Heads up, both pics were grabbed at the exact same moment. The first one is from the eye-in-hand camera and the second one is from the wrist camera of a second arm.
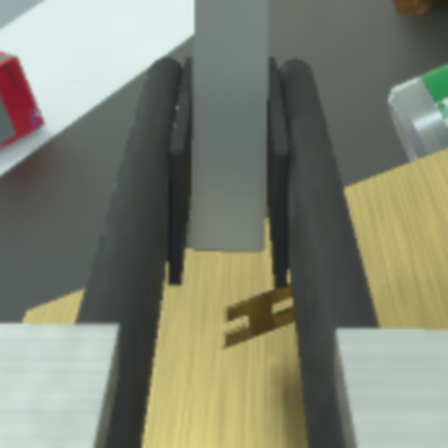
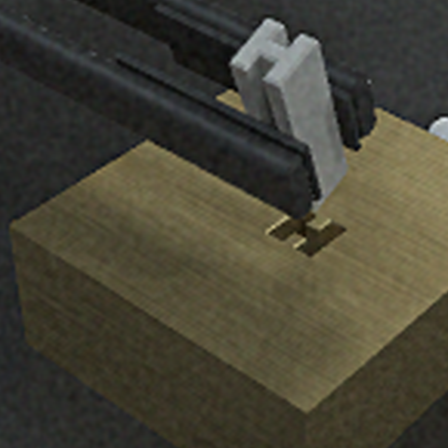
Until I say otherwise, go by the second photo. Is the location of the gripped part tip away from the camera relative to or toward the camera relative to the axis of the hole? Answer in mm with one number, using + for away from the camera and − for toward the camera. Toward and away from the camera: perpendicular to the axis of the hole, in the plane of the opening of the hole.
0.0
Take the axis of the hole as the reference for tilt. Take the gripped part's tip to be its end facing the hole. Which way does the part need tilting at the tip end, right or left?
Left
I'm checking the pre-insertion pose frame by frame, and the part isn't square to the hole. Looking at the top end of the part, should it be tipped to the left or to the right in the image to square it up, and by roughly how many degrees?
To the right, about 11°
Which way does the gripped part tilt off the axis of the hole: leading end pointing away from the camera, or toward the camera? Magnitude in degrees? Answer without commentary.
20° away
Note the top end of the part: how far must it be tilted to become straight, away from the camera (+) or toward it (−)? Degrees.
20°
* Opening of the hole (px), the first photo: (259, 314)
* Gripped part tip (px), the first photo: (228, 238)
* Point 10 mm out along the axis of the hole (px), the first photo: (232, 250)
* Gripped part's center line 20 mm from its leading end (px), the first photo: (230, 97)
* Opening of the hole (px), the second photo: (306, 230)
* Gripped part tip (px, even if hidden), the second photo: (310, 181)
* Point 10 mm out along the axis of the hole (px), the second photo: (309, 188)
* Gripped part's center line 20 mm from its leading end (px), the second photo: (291, 116)
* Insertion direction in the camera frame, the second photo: [-0.01, 0.72, 0.70]
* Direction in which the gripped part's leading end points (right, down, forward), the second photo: [0.20, 0.44, 0.88]
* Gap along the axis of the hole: 11.8 mm
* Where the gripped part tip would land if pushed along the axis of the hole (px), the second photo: (307, 230)
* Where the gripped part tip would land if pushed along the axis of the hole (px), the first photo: (259, 314)
